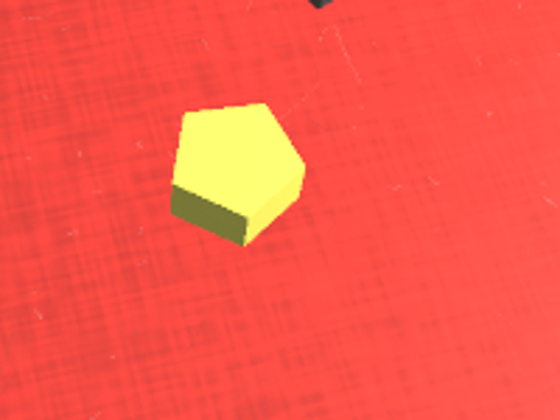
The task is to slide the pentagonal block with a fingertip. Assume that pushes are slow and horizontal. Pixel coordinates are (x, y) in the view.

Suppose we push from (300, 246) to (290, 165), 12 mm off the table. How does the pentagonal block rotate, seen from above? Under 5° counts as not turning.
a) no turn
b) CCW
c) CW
b

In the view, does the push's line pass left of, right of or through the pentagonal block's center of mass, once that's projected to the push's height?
Right of it

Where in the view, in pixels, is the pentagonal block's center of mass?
(233, 172)

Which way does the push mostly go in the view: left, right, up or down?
up
